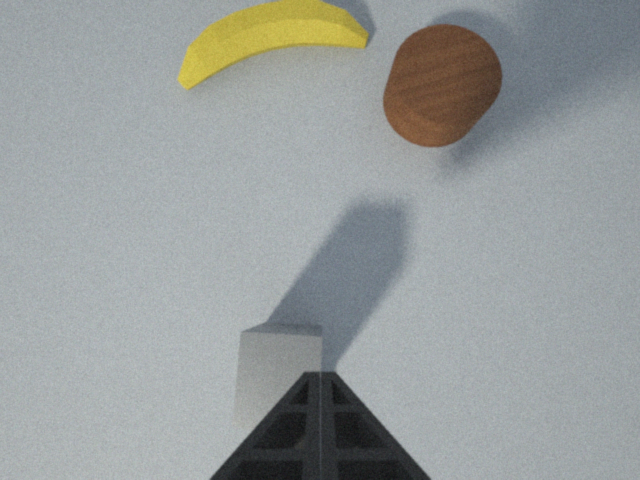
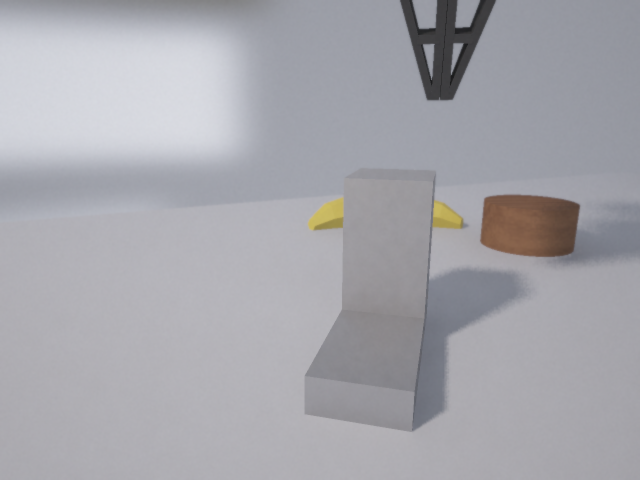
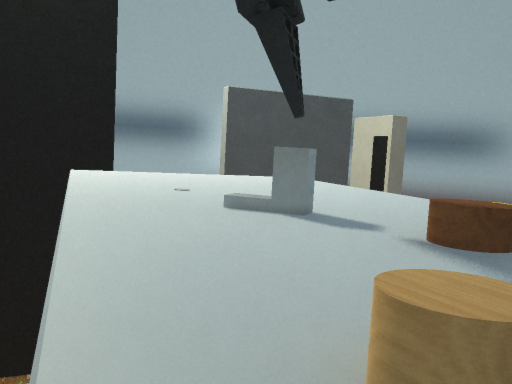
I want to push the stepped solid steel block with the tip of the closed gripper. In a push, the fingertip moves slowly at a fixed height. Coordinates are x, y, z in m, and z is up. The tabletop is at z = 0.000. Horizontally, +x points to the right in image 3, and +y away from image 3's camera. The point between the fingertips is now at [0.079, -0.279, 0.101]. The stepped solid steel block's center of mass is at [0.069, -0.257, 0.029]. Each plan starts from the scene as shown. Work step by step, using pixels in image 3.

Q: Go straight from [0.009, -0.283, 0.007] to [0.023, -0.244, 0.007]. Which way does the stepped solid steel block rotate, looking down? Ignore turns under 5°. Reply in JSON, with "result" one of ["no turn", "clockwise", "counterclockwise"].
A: Center of mass: [284, 185]
Path: [226, 204] to [241, 201]
Looking along the push, its line passes 0.047 m left of the center of mass.
Pushing on the left turns it clockwise.
Answer: {"result": "clockwise"}

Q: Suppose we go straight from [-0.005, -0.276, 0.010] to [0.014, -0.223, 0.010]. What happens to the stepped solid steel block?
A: Center of mass: [284, 185]
Path: [214, 200] to [234, 196]
Looking along the push, its line passes 0.063 m left of the center of mass.
Pushing on the left turns it clockwise.
Answer: It slides, and turns clockwise by about 25° (seen from above).
